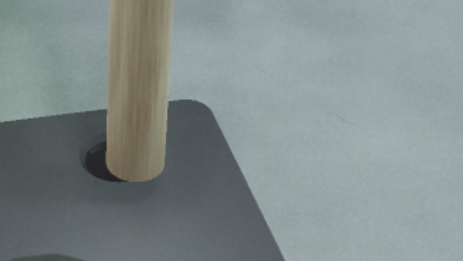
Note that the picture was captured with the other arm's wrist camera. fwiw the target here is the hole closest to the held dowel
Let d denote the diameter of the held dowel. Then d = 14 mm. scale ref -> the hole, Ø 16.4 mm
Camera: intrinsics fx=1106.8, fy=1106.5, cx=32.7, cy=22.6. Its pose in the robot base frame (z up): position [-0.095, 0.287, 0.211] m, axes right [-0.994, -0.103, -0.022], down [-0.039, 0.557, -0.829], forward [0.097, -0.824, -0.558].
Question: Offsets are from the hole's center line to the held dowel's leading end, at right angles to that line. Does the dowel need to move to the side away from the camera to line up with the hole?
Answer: Yes
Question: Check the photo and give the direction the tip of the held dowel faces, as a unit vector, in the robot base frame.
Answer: [0.00, 0.00, -1.00]
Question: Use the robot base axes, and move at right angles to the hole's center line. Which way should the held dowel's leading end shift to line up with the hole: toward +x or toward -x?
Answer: +x
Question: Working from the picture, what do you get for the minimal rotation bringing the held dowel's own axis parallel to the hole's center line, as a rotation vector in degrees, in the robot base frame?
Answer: [0, 0, 0]
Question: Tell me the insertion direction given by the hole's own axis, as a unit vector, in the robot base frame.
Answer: [0.00, 0.00, -1.00]
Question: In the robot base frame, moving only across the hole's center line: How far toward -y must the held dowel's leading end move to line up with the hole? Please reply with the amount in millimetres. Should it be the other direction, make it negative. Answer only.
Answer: 10.0
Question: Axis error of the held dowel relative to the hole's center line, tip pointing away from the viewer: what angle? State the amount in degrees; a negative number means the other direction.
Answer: 0
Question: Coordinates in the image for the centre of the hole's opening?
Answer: (117, 156)
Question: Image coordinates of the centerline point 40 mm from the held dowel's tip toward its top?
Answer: (140, 24)
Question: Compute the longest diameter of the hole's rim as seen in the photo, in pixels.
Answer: 65 px
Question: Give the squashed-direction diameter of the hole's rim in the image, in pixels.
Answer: 42 px
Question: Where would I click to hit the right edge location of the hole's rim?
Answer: (149, 157)
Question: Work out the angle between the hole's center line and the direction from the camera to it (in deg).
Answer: 49°
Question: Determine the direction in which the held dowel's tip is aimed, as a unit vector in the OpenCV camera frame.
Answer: [0.02, 0.83, 0.56]
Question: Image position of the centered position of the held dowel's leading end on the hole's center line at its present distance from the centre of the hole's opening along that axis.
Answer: (117, 134)
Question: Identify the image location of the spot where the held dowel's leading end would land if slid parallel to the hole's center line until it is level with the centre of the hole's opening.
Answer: (134, 184)
